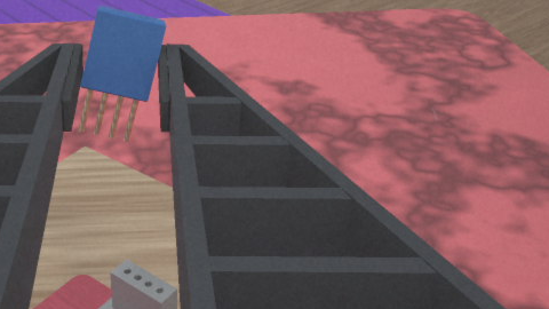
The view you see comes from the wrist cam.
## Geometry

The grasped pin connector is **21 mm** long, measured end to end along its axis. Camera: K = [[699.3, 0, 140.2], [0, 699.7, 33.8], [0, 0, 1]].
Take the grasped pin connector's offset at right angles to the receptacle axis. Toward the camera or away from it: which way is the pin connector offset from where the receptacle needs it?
Away
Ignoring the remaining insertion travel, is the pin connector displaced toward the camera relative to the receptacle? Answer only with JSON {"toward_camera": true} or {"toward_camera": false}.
{"toward_camera": false}
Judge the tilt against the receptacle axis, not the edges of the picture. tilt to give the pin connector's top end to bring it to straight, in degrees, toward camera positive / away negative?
+10°
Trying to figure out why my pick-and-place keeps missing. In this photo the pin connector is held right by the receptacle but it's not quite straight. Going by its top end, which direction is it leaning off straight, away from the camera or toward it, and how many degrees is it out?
Away from the camera, 10°
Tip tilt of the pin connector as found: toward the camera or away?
As found, the tip is tilted 10° toward the camera.
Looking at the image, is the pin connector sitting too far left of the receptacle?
Yes
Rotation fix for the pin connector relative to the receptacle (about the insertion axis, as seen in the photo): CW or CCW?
CW
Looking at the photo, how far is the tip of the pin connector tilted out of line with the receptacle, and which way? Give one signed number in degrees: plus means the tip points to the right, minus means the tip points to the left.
-15°
